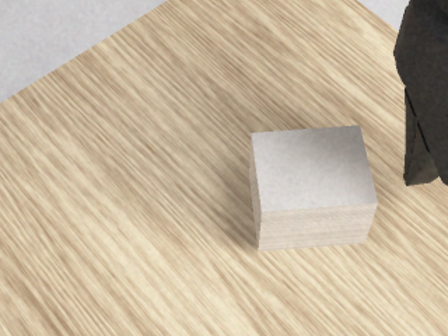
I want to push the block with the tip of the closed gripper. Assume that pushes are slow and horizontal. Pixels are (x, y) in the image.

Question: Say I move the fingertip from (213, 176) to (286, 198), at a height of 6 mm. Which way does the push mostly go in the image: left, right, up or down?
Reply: right

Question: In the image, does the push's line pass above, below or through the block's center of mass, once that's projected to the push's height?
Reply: Through it

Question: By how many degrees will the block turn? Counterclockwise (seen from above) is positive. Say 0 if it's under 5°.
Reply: 0
